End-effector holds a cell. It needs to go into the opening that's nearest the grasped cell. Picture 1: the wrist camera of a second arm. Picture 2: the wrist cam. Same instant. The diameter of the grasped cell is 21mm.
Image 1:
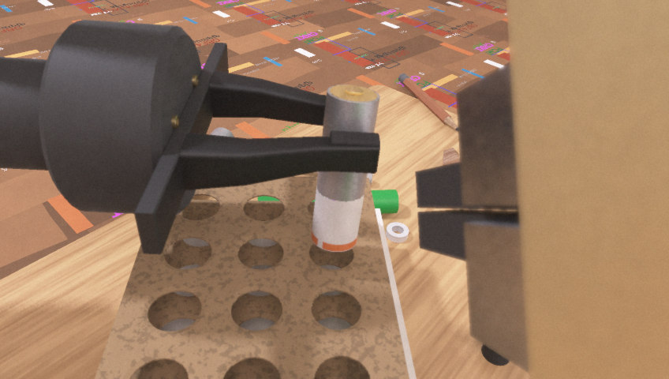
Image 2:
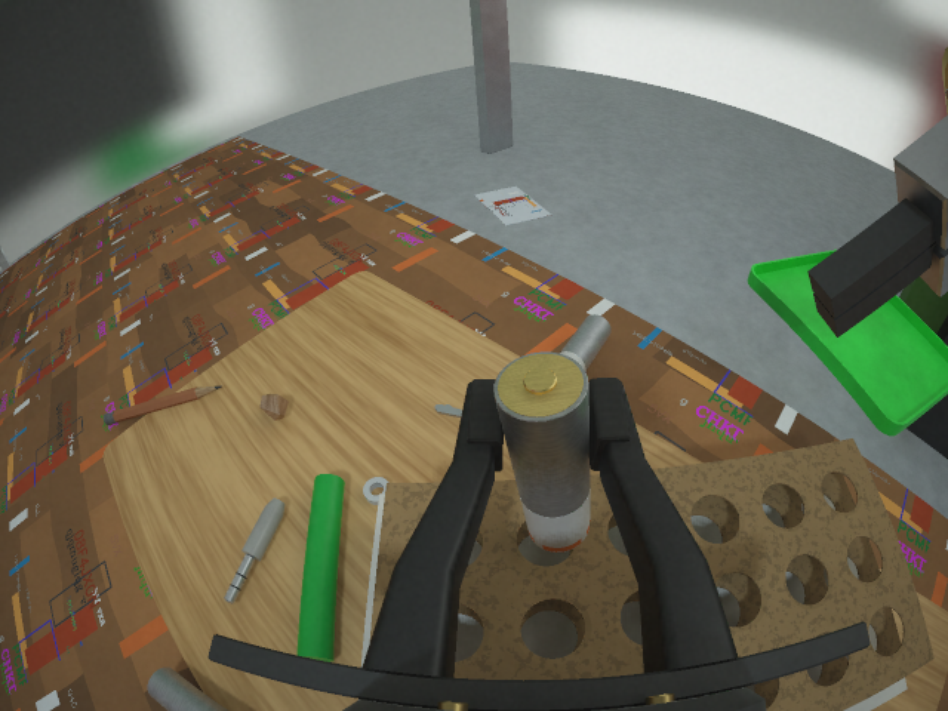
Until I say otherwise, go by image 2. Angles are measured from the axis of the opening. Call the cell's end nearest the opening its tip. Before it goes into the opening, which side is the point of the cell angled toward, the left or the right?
It's angled toward the right.
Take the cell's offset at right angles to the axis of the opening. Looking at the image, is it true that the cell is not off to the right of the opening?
No
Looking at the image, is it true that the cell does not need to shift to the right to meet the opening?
Yes
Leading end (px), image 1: (333, 238)
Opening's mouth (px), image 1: (331, 251)
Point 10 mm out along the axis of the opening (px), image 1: (333, 236)
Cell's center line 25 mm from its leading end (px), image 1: (340, 191)
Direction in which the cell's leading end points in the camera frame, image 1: [-0.11, 0.87, 0.49]
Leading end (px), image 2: (558, 524)
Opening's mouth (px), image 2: (546, 538)
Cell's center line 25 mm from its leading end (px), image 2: (554, 488)
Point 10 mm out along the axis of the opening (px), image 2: (548, 527)
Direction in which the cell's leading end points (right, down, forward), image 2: [0.20, 0.73, 0.65]
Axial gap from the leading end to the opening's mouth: 11.8 mm
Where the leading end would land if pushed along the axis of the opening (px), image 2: (555, 537)
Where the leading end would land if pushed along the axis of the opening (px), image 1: (332, 257)
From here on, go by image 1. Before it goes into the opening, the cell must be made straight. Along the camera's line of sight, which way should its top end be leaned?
Toward the camera
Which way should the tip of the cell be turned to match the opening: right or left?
Right
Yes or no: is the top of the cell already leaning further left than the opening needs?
no
